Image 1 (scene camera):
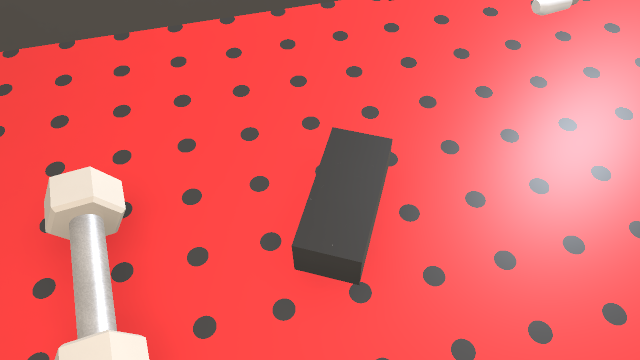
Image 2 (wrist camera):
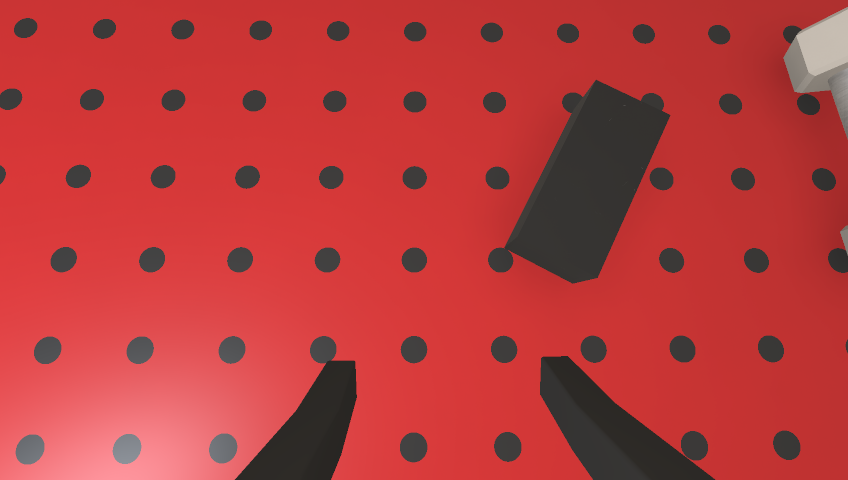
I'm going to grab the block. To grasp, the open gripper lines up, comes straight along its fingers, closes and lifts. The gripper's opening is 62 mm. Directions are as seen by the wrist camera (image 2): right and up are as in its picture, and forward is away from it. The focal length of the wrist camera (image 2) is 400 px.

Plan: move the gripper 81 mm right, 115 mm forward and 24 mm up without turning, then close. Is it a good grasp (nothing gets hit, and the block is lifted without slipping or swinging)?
No

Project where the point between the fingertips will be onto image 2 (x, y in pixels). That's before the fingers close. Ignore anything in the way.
[567, 275]

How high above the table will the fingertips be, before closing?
16 mm

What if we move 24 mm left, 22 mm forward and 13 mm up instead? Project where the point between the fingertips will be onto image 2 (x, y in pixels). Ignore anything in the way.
[384, 325]

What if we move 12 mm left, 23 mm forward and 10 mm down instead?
[415, 383]
